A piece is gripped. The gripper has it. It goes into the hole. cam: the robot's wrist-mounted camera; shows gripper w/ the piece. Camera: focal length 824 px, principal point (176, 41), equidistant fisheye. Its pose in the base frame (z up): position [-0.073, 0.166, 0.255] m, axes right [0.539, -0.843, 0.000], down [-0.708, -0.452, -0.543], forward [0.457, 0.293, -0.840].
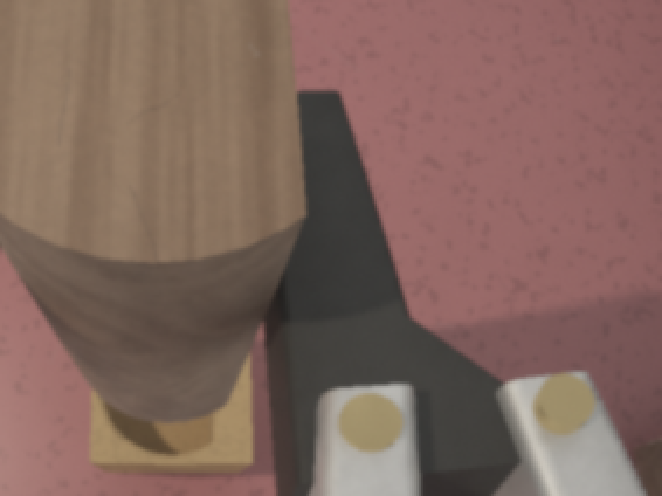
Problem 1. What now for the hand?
It's lined up and straight, so slide it straight in.
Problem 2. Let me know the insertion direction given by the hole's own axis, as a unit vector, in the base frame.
[0.00, 0.00, -1.00]
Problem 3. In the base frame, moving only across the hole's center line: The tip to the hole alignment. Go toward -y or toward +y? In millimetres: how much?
0 mm
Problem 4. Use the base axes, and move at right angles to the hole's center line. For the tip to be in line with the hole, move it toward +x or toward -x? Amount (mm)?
0 mm
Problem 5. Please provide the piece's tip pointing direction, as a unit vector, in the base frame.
[0.00, 0.00, -1.00]
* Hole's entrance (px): (171, 386)
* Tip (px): (168, 325)
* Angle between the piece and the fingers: 70.5°
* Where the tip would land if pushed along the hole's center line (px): (171, 386)
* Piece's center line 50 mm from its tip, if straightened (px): (164, 227)
